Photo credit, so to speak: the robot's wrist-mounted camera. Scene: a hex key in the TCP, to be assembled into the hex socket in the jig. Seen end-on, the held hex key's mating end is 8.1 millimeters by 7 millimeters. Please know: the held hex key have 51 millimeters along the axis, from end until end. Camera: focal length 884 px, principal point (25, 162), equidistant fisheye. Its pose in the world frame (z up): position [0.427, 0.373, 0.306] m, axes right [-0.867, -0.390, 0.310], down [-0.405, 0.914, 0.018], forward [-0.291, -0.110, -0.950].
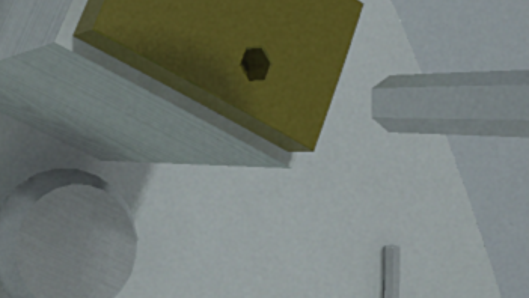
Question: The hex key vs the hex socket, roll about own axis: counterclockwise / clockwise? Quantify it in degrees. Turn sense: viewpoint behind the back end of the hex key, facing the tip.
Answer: counterclockwise, 24°

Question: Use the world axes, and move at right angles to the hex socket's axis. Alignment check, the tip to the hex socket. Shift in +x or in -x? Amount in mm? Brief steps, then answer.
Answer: Move down in the image ≈ -9.3 mm, along [-0.52, 0.85, 0.00]
Move away from the camera ≈ 27.4 mm, along [-0.85, -0.52, 0.00]
x: -9.3 × -0.52 + 27.4 × -0.85 = -18.5 mm
Answer: -x, 18.5 mm

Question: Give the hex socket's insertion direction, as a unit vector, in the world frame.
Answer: [0.00, 0.00, -1.00]

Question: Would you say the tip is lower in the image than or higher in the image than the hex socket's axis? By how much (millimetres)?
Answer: lower, 9.3 mm

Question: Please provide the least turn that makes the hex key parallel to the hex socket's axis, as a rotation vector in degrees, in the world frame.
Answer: [1, 2, 0]

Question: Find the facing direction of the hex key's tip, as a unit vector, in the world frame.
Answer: [0.03, -0.02, -1.00]

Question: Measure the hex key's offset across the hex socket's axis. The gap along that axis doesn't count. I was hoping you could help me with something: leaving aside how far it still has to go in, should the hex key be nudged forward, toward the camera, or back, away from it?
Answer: back

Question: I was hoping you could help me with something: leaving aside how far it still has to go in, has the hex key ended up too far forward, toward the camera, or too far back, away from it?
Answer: forward

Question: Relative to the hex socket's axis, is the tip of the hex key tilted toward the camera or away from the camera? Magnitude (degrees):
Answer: toward, 1°
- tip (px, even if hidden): (387, 103)
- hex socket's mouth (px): (256, 64)
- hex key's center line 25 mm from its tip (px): (522, 103)
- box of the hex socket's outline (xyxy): [241, 47, 271, 80]
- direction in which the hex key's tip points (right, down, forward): [-0.33, -0.05, 0.94]
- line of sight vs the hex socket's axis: 33°
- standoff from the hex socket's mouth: 74.6 mm
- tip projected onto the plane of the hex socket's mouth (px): (155, 117)
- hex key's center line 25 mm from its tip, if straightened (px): (519, 96)
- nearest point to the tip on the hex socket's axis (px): (502, 29)
